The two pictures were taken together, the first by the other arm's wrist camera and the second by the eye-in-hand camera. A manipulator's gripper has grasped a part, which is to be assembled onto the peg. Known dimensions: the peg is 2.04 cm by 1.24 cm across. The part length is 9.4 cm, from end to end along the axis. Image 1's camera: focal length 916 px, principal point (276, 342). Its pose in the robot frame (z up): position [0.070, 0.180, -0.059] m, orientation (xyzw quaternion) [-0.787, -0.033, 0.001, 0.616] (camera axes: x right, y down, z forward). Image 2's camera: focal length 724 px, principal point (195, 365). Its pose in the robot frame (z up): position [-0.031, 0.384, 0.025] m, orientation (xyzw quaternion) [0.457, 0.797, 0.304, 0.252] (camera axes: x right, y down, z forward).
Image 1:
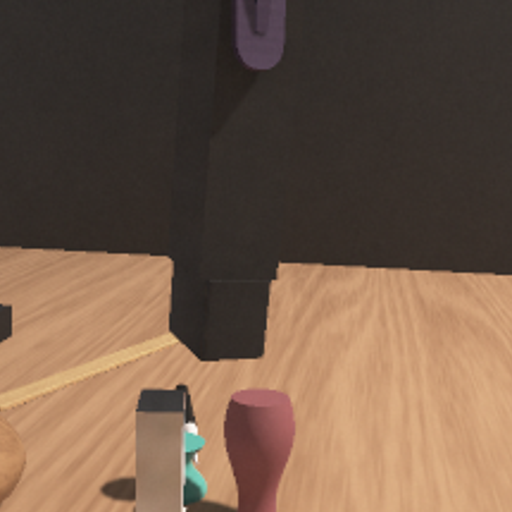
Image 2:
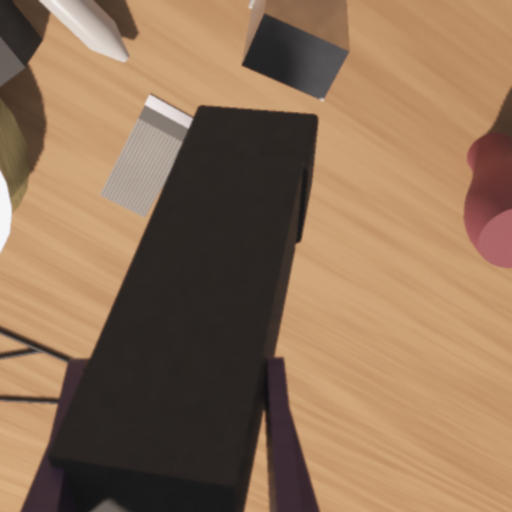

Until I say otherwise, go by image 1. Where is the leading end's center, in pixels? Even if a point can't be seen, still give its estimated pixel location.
(214, 343)

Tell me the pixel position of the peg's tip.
(161, 400)

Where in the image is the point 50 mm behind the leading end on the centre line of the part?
(230, 154)

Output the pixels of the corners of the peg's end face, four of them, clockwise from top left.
(141, 388), (185, 389), (182, 412), (135, 411)

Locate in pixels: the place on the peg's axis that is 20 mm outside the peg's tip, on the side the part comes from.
(162, 328)

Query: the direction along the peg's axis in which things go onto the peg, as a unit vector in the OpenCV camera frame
[-0.04, 0.97, 0.24]

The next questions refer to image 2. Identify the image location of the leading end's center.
(255, 146)

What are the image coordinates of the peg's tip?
(294, 58)

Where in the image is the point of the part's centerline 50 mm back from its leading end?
(210, 298)

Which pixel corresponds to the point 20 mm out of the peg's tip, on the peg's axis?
(291, 100)

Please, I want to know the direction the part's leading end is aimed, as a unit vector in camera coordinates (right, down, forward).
[0.21, -0.72, 0.66]

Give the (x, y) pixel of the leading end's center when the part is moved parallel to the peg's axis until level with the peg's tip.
(260, 110)

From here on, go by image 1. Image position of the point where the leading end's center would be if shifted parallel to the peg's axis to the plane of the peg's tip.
(213, 403)

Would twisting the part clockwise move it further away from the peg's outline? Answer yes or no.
No

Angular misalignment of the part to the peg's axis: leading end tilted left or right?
Left

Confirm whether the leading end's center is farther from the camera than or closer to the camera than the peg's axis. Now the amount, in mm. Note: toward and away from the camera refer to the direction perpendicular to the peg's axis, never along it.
Closer, 2 mm

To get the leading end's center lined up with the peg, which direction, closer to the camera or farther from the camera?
Farther

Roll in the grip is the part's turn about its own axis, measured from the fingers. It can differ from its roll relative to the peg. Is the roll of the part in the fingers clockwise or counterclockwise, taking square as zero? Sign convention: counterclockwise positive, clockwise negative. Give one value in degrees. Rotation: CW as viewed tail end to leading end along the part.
0

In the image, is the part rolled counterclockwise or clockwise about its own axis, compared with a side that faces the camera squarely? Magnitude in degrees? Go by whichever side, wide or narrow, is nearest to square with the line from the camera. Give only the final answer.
Counterclockwise, 23 degrees

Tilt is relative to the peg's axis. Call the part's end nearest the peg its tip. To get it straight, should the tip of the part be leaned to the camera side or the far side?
Lean it 4° to the camera side.
